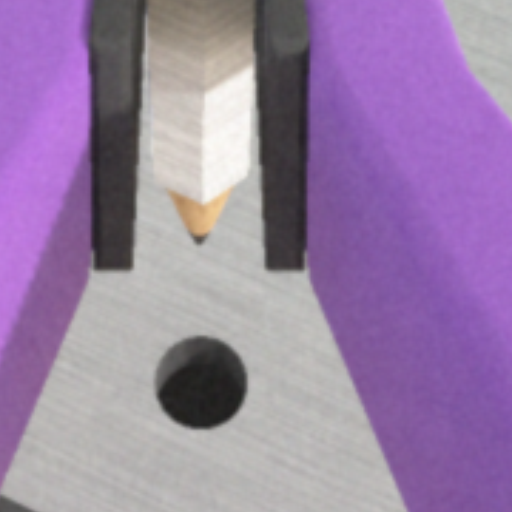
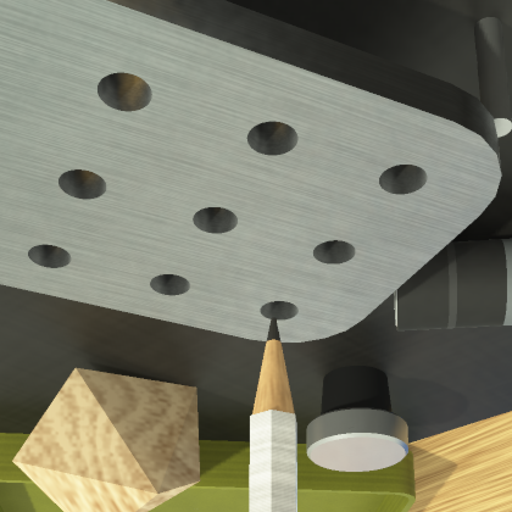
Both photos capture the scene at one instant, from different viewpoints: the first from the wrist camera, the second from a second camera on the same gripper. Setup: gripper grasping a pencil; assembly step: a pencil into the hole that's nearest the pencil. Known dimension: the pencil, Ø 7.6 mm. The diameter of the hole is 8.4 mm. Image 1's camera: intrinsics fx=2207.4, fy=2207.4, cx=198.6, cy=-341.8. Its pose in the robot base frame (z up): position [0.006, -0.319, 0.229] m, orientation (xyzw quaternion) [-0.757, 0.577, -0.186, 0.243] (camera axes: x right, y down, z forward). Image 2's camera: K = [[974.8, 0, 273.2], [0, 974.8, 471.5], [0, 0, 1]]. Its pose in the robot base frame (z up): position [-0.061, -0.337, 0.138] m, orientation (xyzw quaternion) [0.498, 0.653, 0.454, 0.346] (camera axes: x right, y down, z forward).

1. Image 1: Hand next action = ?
It's lined up and straight, so guide it straight in.
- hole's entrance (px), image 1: [201, 382]
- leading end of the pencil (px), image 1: [199, 241]
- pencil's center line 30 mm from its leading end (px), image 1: [199, 74]
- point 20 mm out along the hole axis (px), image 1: [201, 305]
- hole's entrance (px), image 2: [272, 138]
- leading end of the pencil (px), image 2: [273, 318]
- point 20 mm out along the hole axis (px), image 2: [272, 242]
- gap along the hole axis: 33.5 mm
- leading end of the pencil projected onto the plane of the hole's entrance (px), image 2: [273, 140]
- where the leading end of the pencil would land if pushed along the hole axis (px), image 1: [199, 378]
